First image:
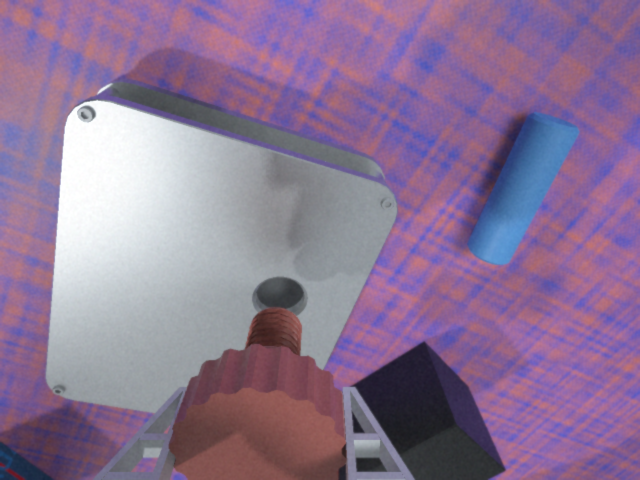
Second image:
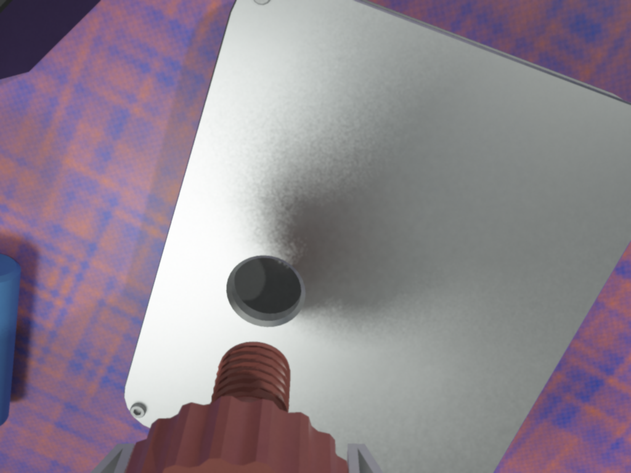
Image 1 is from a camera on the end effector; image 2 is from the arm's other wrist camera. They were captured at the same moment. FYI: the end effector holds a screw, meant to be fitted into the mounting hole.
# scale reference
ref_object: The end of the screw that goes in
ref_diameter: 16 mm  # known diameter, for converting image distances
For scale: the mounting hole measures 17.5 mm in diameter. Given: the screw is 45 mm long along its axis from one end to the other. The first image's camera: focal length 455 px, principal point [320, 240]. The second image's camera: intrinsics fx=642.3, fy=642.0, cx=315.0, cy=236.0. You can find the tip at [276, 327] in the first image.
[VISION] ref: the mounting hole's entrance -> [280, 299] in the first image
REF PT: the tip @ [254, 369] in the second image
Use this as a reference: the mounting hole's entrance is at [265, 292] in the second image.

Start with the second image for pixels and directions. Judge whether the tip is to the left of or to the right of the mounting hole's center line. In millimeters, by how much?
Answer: Right, 2.9 mm

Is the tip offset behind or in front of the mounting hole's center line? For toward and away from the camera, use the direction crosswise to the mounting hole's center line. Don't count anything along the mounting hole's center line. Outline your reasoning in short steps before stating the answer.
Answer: The second image: tip at [254, 369], mounting hole at [265, 292]
The first image: tip at [276, 327], mounting hole at [280, 299]
Let g be the gap along the axis, d the offset away from the second image's camera, and s the offset to the right in the second image
s ≈ 2.9 mm
In the second image it looks 16.6 mm out along the axis: 0.47 g + 0.88 d - 0.02 s = 16.6
In the first image it looks 8.5 mm out along the axis: 0.61 g - 0.77 d - 0.19 s = 8.5
Solving: g = 23.1 mm, d = 6.6 mm
So: Behind

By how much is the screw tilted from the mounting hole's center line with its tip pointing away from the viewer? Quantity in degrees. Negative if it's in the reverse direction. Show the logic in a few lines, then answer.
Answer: If it were straight, the screw would be seen about 35° from end-on
It's seen about 38° from end-on
Its back end leans 38 - 35 = 3° away from the viewer, so its tip points toward the viewer
So: -3
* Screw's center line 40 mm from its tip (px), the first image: [260, 435]
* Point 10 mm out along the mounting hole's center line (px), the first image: [280, 317]
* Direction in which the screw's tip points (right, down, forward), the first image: [0.00, -0.44, 0.90]
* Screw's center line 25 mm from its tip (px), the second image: [243, 454]
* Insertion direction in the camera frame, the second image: [0.07, -0.37, 0.93]
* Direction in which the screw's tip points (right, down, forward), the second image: [0.00, -0.44, 0.90]
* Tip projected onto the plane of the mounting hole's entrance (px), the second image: [269, 318]
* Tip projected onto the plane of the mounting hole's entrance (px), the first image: [276, 282]
